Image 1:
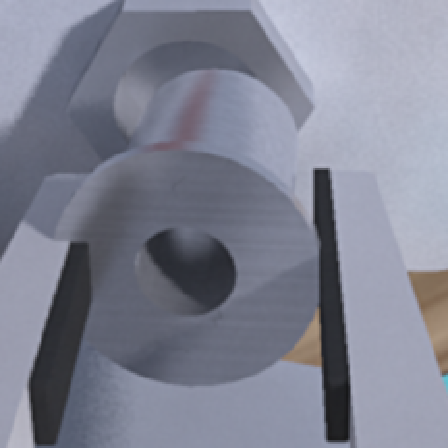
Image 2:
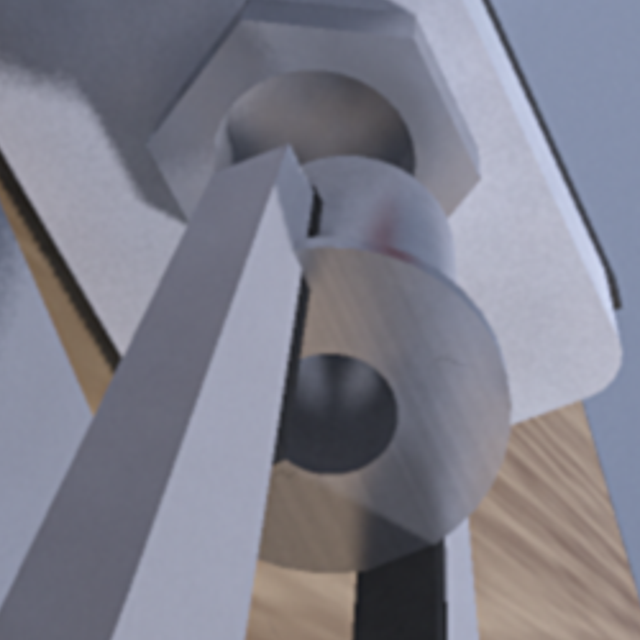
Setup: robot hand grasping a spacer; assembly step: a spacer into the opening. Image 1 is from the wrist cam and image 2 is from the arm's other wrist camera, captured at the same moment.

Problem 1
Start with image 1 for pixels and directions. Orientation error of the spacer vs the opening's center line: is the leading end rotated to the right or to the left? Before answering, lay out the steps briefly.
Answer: Leading end at (217, 143)
30 mm back along its center line: (185, 270)
If it were straight, that would be at (204, 280)
The difference has a component of 19.8 px to the left
At about 7.95 px/mm, that's 19.8 / 7.95 = 2.5 mm
Its back end leans asin(2.5 / 30) = 5° that way, so its leading end points to the right
Answer: Right
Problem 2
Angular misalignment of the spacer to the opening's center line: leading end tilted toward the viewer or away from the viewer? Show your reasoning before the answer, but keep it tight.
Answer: If it were straight, the spacer would be seen about 33° from end-on
It's seen about 32° from end-on
Its back end leans 33 - 32 = 1° toward the viewer, so its leading end points away from the viewer
Answer: Away
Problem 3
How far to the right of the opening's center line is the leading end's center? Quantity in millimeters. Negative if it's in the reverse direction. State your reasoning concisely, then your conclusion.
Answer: Leading end at (217, 143), opening at (189, 108)
Gap along the axis ≈ 15.1 mm
Pushed straight in, it lands at (222, 92)
Its miss has a component of 30.6 px to the right
Scale that way ≈ 5.88 px/mm
Offset = 30.6 / 5.88 = 5.2 mm
Answer: 5.2
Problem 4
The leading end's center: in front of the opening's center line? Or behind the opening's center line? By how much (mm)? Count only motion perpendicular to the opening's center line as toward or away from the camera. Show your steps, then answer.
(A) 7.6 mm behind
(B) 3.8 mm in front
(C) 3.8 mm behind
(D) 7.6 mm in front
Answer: Image 1: leading end at (217, 143), opening at (189, 108)
Image 2: leading end at (347, 257), opening at (314, 162)
Let g be the gap along the axis, d the offset away from image 1's camera, and s the offset to the right in image 1
s ≈ 5.2 mm
In image 1 it looks 4.6 mm out along the axis: 0.53 g + 0.85 d - 0.02 s = 4.6
In image 2 it looks 5.7 mm across the axis (right is positive): -0.9 d + 0.44 s = 5.7
Solving: g = 15.0 mm, d = -3.8 mm
Answer: B
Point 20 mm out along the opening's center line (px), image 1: (178, 180)
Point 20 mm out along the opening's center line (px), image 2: (298, 251)
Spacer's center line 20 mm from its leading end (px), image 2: (336, 353)
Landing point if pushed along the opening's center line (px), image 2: (354, 190)
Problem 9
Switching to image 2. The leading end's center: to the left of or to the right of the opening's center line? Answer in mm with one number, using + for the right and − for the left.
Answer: 5.6
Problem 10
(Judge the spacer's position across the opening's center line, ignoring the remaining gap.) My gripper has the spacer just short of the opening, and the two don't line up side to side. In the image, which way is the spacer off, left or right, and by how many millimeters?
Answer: Right, 5.6 mm
